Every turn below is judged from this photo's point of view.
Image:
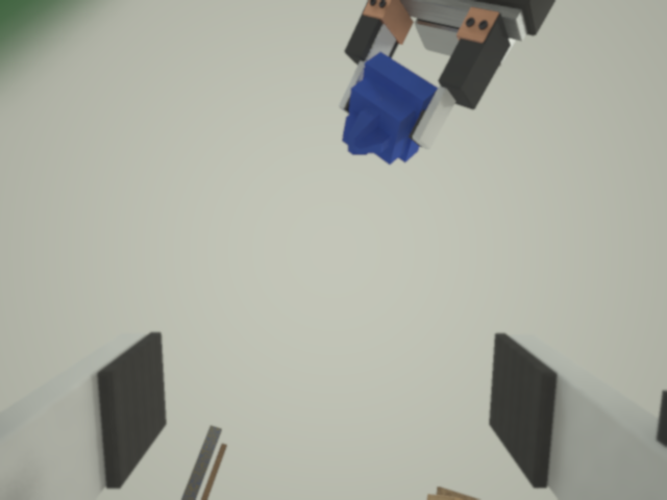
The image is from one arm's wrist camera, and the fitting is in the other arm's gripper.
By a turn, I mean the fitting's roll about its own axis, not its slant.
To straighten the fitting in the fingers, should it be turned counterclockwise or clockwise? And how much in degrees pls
counterclockwise, 15 degrees
